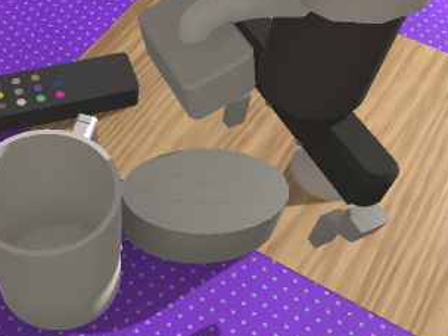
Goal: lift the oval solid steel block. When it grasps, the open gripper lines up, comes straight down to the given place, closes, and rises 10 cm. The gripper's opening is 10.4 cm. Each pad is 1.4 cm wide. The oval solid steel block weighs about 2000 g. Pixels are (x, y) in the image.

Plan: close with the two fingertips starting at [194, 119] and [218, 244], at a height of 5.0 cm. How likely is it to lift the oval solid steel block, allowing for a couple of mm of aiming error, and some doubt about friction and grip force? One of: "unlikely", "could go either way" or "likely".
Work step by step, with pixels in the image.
Way in: clear.
Between the pads: nothing. They close 1.1 cm short of it.
Answer: unlikely
